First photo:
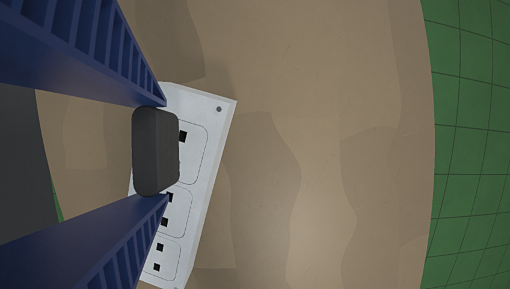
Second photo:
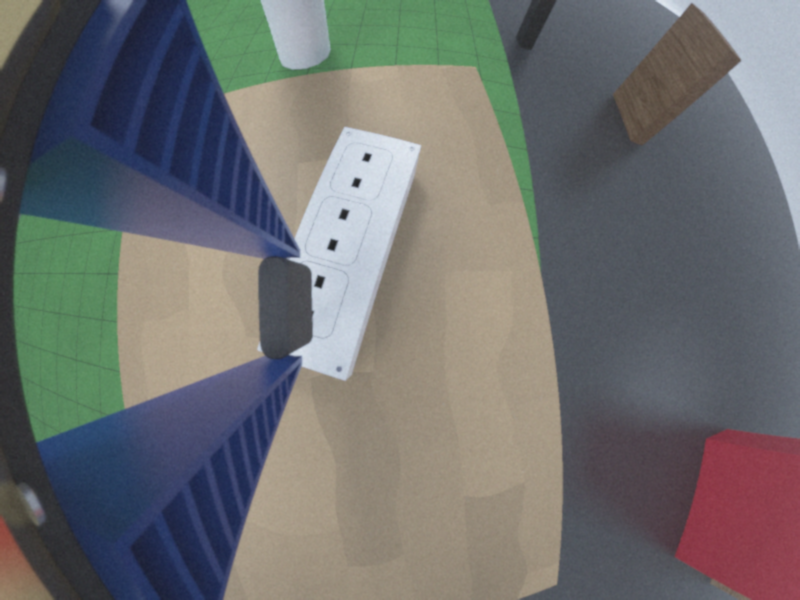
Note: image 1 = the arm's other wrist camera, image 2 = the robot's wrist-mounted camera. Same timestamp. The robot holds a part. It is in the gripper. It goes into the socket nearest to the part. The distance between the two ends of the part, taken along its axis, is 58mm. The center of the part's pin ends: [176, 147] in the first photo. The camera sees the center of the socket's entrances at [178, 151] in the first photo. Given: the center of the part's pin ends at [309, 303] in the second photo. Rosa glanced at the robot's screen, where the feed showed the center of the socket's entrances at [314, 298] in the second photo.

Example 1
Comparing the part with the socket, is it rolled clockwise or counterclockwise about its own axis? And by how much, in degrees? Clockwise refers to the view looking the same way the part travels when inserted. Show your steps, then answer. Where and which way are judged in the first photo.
Across its leading end, its midline runs from [176, 126] to [177, 168]
Matched to the socket, that would run from [182, 127] to [171, 167]
So it's rolled about 17° counterclockwise
=> Counterclockwise, 17 degrees
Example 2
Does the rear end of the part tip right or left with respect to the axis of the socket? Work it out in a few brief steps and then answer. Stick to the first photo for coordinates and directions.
Leading end at [176, 147]
50 mm back along its center line: [149, 151]
If it were straight, that would be at [145, 167]
The difference has a component of 5.1 px right
At about 1.77 px/mm, that's 5.1 / 1.77 = 2.9 mm
Its rear end leans asin(2.9 / 50) = 3° that way, so its leading end points left
=> Right
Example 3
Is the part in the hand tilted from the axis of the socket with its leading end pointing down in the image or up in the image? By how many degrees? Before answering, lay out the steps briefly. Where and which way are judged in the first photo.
Leading end at [176, 147]
50 mm back along its center line: [149, 151]
If it were straight, that would be at [145, 167]
The difference has a component of 16.6 px up in the image
At about 1.96 px/mm, that's 16.6 / 1.96 = 8.5 mm
Its rear end leans asin(8.5 / 50) = 10° that way, so its leading end points down in the image
=> Down, 10 degrees
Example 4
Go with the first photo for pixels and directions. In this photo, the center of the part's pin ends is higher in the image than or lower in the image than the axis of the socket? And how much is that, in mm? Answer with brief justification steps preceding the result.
Leading end at [176, 147], socket at [178, 151]
Gap along the axis ≈ 6.6 mm
Pushed straight in, it lands at [179, 145]
Its miss has a component of 5.6 px up in the image
Scale that way ≈ 1.42 px/mm
Offset = 5.6 / 1.42 = 3.9 mm
=> Higher, 3.9 mm
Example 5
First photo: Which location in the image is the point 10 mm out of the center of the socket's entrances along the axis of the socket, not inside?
[174, 154]
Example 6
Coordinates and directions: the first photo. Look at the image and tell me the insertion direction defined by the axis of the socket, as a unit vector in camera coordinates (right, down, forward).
[0.05, -0.19, 0.98]
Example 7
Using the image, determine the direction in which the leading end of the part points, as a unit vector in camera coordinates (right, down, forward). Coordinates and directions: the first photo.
[-0.01, -0.02, 1.00]
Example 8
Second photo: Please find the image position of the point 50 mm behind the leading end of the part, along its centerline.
[279, 307]
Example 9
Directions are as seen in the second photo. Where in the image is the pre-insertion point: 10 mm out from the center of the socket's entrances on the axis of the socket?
[310, 296]
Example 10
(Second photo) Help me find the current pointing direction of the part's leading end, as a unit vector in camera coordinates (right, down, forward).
[-0.01, -0.02, 1.00]
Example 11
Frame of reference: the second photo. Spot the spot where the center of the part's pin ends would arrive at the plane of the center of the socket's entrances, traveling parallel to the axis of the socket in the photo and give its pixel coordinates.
[312, 305]
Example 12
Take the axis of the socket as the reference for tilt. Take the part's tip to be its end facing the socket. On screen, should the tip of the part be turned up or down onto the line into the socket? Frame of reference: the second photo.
down
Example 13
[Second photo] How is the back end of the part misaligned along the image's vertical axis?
Tilted down
